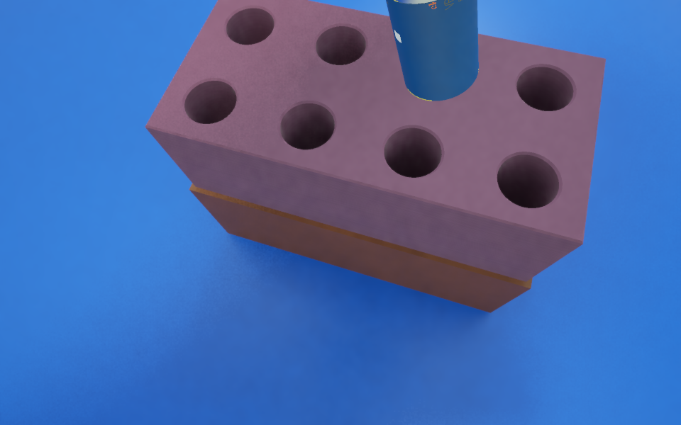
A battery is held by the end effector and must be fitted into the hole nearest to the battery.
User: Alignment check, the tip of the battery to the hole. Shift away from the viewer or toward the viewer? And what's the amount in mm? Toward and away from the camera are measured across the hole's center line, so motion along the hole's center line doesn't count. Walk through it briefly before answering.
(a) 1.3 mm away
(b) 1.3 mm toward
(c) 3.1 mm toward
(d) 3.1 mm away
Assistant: Tip at [440, 73], hole at [412, 151]
Gap along the axis ≈ 44.3 mm
Pushed straight in, it lands at [420, 160]
Its miss has a component of 7.6 px toward the viewer
Scale that way ≈ 2.49 px/mm
Offset = 7.6 / 2.49 = 3.1 mm
So: d

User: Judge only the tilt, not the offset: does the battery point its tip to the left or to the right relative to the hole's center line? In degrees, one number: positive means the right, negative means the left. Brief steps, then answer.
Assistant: Tip at [440, 73]
10 mm back along its center line: [436, 42]
If it were straight, that would be at [447, 44]
The difference has a component of 11.0 px to the left
At about 4.37 px/mm, that's 11.0 / 4.37 = 2.5 mm
Its top leans asin(2.5 / 10) = 14° that way, so its tip points to the right
So: 14

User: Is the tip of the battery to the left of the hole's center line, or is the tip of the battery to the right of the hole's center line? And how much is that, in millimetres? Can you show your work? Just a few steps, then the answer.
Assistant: Tip at [440, 73], hole at [412, 151]
Gap along the axis ≈ 44.3 mm
Pushed straight in, it lands at [420, 160]
Its miss has a component of 8.9 px to the right
Scale that way ≈ 2.89 px/mm
Offset = 8.9 / 2.89 = 3.1 mm
So: 3.1 mm right
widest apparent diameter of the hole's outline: 58 px
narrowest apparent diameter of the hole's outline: 50 px
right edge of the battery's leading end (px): [478, 72]
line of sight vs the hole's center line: 31°
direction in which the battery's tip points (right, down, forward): [0.29, 0.45, 0.85]
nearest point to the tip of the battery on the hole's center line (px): [430, 62]
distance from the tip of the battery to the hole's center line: 4.3 mm
